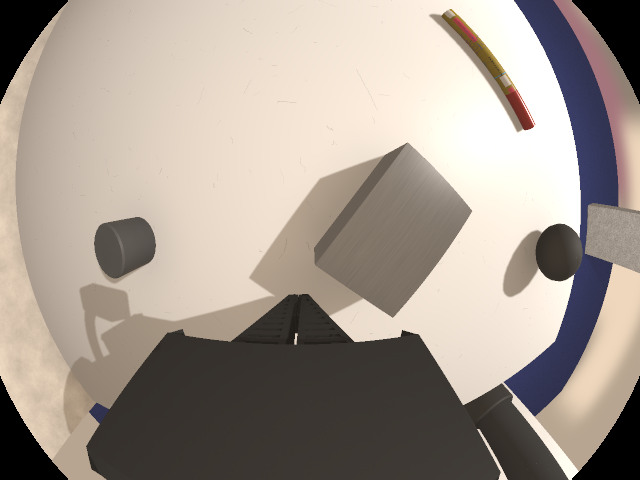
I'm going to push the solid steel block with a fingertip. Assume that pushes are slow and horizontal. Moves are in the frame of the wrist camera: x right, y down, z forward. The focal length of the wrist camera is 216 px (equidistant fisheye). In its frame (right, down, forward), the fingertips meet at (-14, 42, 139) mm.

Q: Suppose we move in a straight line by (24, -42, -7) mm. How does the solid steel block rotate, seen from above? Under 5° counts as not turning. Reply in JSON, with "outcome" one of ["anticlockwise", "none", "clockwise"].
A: {"outcome": "clockwise"}
